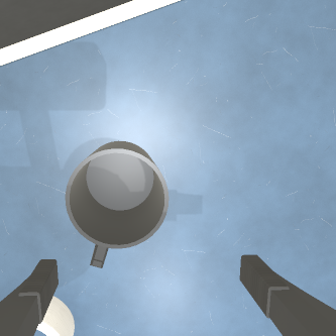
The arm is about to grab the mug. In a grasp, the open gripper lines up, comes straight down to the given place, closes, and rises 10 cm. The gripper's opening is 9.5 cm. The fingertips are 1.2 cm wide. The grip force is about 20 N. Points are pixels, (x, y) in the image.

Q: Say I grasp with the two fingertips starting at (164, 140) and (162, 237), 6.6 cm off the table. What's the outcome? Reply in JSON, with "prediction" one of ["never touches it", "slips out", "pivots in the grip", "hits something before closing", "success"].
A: {"prediction": "slips out"}
